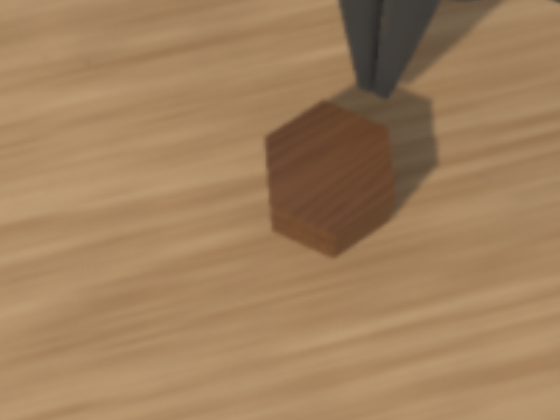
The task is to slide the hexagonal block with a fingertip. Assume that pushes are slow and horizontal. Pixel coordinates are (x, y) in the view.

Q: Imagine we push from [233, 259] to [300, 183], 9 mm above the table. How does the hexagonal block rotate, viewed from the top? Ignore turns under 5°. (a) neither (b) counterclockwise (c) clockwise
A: c
